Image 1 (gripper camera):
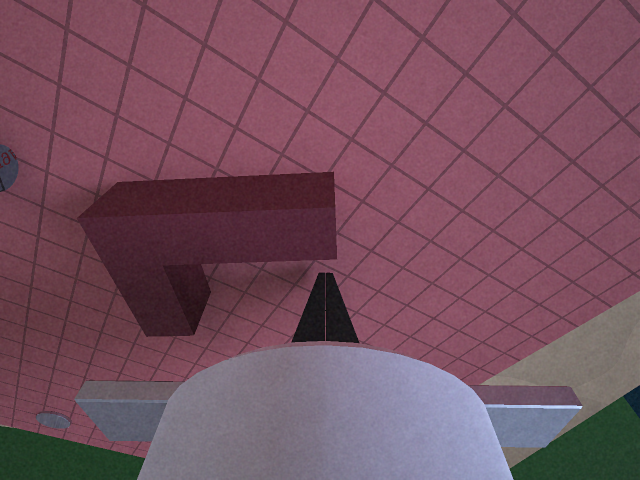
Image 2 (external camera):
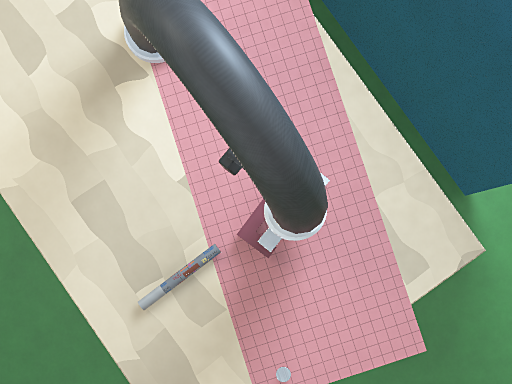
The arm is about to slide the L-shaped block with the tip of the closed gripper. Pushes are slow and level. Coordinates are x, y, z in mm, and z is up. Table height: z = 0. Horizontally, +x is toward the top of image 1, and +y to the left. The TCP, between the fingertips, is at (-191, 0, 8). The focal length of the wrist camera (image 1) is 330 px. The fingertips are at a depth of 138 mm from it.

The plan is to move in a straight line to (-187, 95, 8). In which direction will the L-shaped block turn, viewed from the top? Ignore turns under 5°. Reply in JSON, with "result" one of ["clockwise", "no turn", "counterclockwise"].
{"result": "clockwise"}

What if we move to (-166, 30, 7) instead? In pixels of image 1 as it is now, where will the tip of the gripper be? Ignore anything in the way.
(248, 229)
